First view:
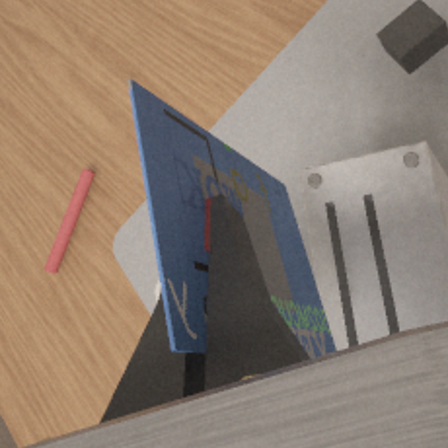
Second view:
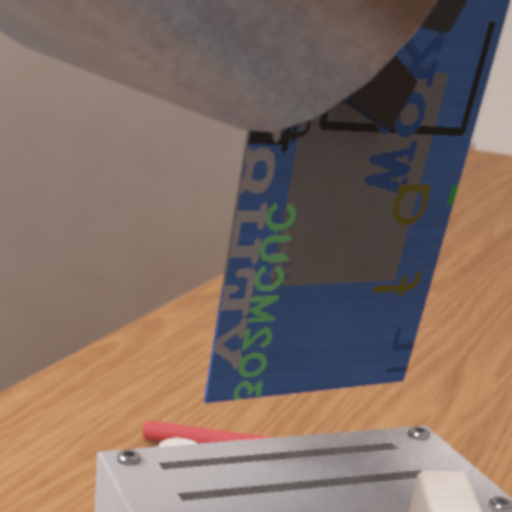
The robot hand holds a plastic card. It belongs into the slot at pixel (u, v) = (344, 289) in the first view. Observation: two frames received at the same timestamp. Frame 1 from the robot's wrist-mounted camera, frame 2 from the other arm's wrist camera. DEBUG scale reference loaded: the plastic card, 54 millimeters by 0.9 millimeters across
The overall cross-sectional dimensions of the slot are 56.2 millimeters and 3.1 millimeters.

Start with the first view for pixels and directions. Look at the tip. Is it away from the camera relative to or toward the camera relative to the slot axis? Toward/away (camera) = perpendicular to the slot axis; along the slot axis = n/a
Away

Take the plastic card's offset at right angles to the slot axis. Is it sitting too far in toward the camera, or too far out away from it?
Too far out away from it

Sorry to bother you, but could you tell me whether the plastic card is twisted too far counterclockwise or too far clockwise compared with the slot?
Counterclockwise

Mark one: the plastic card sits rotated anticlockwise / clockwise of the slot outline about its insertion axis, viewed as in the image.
anticlockwise

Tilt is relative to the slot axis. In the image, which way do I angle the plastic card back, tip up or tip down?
Tip up

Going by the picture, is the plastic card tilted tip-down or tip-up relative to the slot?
tip-down

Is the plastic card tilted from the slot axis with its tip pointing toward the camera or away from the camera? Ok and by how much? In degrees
Toward, 1°

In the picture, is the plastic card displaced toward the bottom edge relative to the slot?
No

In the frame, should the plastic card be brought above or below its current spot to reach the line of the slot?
Below

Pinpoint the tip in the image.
(308, 265)

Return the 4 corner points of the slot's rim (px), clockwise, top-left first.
(325, 202), (333, 201), (366, 390), (356, 390)

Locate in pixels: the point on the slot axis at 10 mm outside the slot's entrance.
(334, 287)

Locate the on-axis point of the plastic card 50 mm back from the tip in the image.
(235, 233)

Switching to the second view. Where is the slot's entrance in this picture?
(282, 455)

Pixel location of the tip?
(309, 391)

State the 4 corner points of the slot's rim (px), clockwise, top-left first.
(158, 462), (391, 442), (398, 448), (162, 469)

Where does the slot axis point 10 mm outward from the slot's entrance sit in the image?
(289, 414)

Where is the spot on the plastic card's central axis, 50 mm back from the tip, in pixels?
(363, 151)

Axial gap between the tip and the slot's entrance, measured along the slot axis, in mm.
11.9 mm

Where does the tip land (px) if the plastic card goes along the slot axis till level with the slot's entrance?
(300, 439)

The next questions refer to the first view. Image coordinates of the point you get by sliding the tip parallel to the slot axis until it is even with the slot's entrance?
(321, 268)

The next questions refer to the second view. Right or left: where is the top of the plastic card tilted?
right

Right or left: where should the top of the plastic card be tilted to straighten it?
left
